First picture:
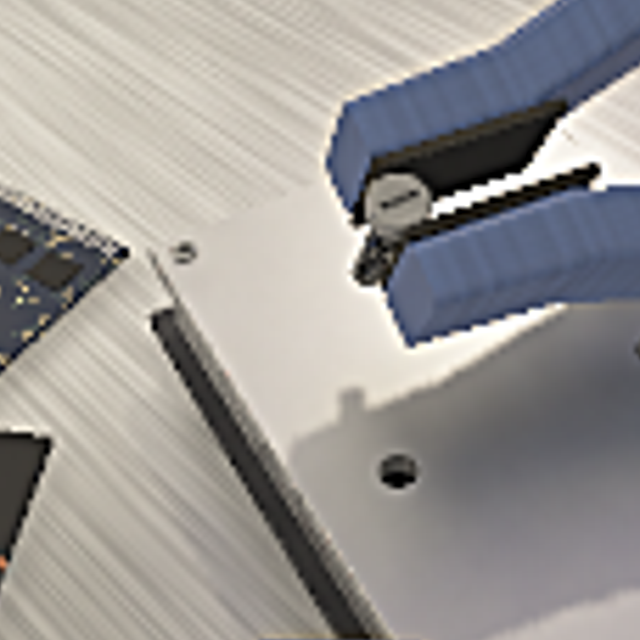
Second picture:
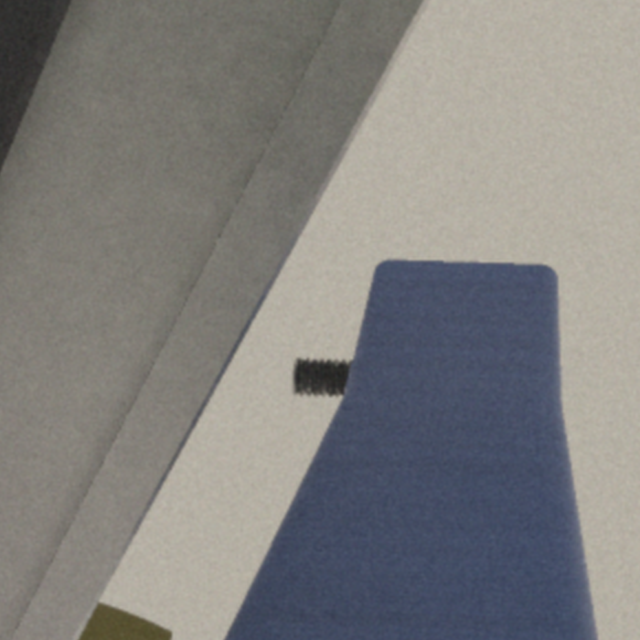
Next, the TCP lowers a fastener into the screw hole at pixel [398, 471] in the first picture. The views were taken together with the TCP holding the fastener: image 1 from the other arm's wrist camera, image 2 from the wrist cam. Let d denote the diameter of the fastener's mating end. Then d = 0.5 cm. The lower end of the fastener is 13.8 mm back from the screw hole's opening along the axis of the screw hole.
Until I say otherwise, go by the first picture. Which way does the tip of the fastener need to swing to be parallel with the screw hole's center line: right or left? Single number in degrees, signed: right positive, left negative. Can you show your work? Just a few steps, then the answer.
Tip at (366, 273)
30 mm back along its center line: (399, 202)
If it were straight, that would be at (360, 130)
The difference has a component of 36.5 px right
At about 6.92 px/mm, that's 36.5 / 6.92 = 5.3 mm
Its back end leans asin(5.3 / 30) = 10° that way, so its tip points left
Final answer: +10
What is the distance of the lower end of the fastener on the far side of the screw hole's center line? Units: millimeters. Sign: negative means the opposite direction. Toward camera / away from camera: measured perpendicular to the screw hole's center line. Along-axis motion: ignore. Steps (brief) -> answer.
The first picture: tip at (366, 273), screw hole at (398, 471)
The second picture: tip at (295, 376), screw hole at (303, 121)
Let g be the gap along the axis, d the offset away from the first picture's camera, and s the offset to the right in the first picture
s ≈ -4.1 mm
In the first picture it looks 32.3 mm out along the axis: 0.58 g + 0.81 d + 0.01 s = 32.3
In the second picture it looks 13.6 mm out along the axis: 1.0 g + 0.04 s = 13.6
Solving: g = 13.8 mm, d = 30.1 mm
Final answer: +30.1
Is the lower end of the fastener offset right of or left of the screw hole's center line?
left
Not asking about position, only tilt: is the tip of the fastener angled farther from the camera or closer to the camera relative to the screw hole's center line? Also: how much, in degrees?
25° farther
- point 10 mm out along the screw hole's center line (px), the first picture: (397, 432)
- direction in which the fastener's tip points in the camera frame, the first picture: [-0.16, 0.27, 0.95]
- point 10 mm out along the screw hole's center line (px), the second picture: (374, 156)
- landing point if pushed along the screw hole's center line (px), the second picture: (196, 331)
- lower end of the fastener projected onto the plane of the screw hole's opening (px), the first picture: (368, 329)
